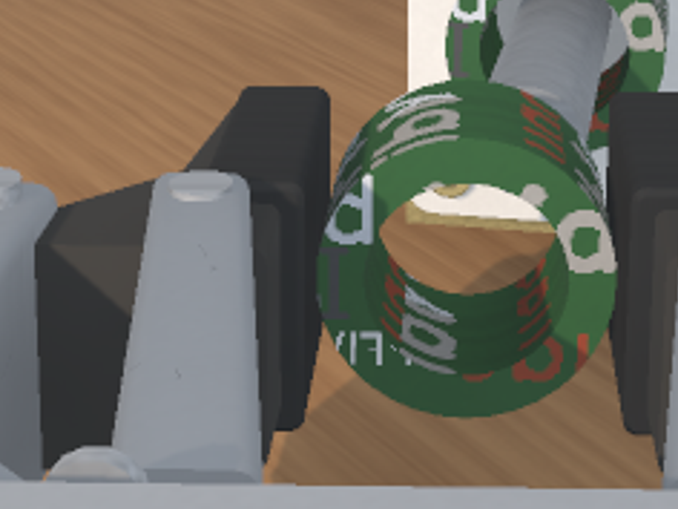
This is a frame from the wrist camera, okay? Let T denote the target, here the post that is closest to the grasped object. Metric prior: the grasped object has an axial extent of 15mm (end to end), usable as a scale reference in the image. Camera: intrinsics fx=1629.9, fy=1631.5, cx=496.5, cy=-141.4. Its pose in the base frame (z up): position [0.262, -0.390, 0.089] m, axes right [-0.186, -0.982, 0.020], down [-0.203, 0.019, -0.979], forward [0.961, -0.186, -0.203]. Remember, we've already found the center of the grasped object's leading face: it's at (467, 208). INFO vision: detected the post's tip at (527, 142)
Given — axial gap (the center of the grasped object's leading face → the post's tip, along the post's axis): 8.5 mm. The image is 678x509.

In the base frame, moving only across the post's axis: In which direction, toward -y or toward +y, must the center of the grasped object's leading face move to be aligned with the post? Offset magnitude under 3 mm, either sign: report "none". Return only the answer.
-y
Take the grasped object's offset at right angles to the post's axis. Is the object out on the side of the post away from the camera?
Yes
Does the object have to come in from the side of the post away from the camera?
Yes
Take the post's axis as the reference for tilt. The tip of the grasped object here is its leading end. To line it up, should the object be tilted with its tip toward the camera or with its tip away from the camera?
Tilt it 3° with its tip toward the camera.
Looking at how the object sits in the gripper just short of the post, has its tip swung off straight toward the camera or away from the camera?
Its tip has swung 3° away from the camera.
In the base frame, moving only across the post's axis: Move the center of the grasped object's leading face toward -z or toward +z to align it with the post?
+z
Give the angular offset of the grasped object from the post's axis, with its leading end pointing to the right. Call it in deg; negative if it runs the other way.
-8
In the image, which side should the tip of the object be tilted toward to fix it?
Right
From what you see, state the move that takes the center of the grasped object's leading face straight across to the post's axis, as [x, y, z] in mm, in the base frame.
[-1.4, -4.1, 3.3]
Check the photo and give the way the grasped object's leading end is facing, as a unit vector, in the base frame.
[0.98, -0.18, -0.01]
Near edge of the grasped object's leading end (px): (507, 84)
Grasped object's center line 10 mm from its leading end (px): (467, 256)
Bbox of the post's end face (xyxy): [470, 87, 584, 196]
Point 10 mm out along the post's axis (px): (514, 183)
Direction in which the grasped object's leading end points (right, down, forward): [-0.01, -0.20, 0.98]
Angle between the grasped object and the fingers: 0 degrees
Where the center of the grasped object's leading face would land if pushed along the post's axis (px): (480, 171)
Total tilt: 8 degrees
